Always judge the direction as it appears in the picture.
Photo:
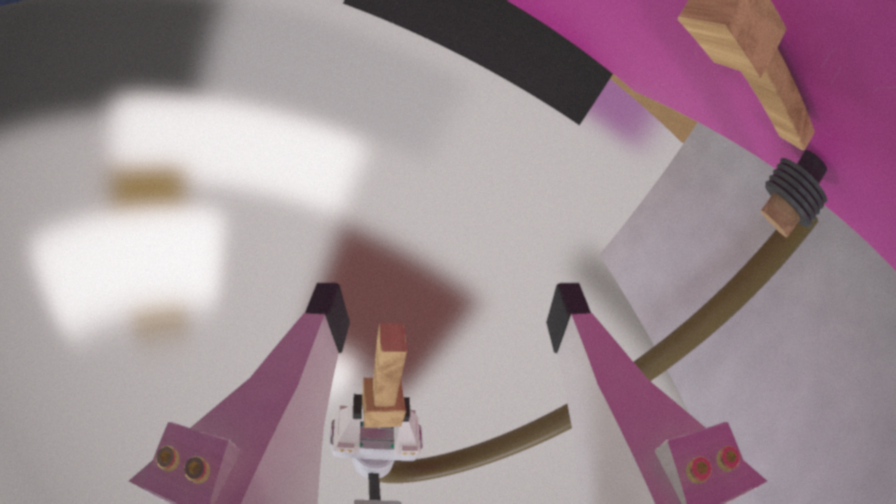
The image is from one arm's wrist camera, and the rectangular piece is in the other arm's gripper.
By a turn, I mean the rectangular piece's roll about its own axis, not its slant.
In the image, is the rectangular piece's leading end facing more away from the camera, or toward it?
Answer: Toward

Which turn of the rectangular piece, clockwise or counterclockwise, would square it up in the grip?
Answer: Clockwise
